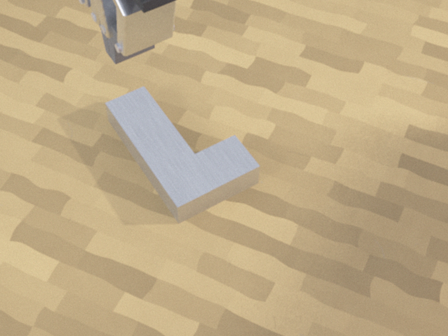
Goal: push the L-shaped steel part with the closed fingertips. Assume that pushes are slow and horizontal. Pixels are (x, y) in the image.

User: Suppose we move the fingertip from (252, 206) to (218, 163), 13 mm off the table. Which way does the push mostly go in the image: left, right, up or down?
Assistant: up

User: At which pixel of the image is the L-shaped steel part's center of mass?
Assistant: (175, 155)

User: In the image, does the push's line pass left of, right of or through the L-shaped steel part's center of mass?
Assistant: Right of it

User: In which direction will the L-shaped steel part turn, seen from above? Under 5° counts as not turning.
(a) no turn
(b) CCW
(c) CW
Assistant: b
